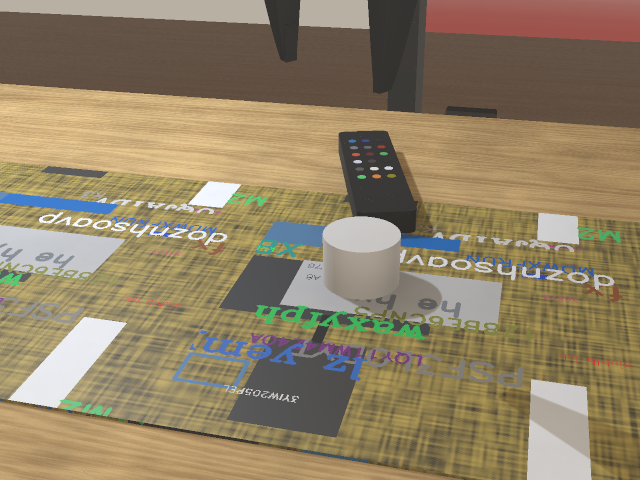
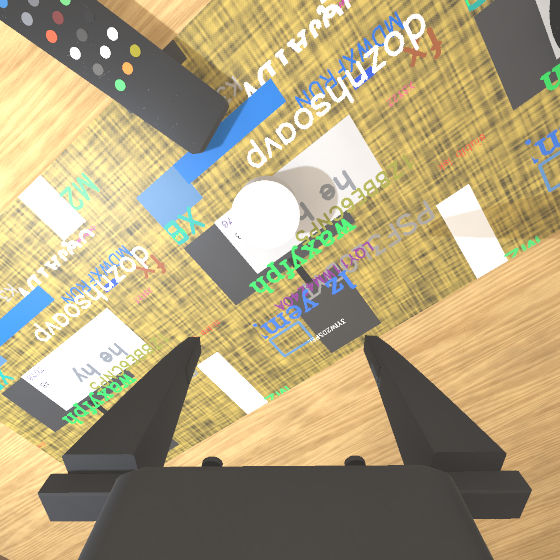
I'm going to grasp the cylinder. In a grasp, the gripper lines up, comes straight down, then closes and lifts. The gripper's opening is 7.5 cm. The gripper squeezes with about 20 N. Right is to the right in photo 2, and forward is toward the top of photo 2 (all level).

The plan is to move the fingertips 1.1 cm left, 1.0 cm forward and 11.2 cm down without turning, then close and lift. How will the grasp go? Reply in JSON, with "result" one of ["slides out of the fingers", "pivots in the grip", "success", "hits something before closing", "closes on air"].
{"result": "closes on air"}
